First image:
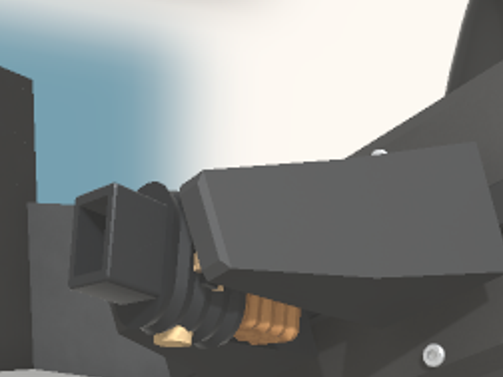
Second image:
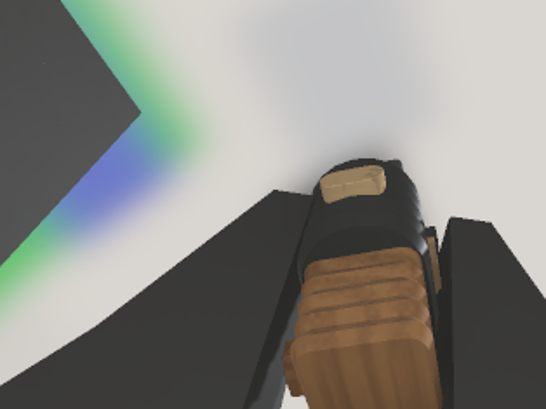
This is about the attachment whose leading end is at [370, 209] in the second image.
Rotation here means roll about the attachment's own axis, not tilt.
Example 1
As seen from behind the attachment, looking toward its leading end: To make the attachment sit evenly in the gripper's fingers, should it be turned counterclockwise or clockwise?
Clockwise
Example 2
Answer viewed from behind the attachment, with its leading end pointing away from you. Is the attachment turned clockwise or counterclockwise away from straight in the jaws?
Counterclockwise
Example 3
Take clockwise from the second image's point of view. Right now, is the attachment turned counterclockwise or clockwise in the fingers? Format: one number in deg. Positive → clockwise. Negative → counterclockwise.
-18
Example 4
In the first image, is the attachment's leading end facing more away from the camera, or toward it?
Toward
